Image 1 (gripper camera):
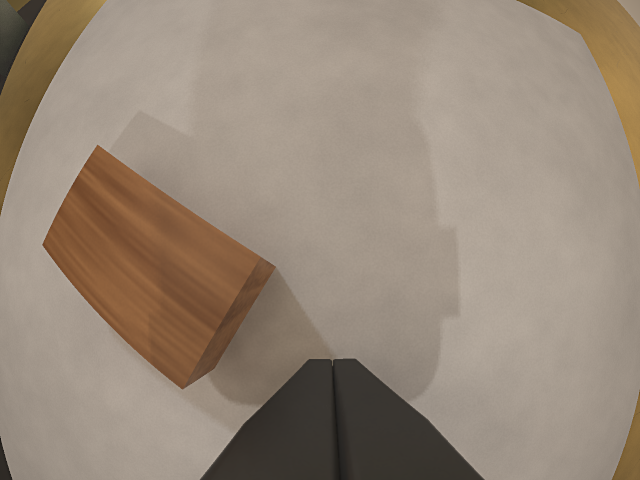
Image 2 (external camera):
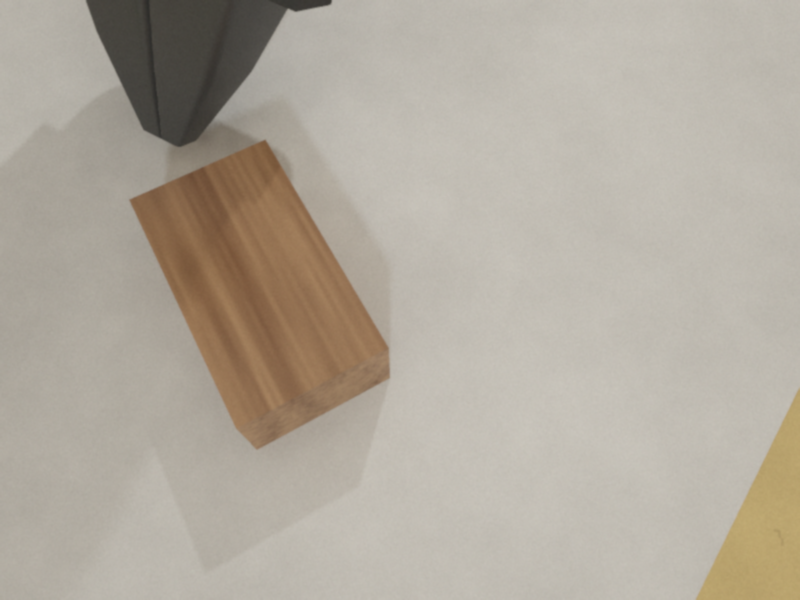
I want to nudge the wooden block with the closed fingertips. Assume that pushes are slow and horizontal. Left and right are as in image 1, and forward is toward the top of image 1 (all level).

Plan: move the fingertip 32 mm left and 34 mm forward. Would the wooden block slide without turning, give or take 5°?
No
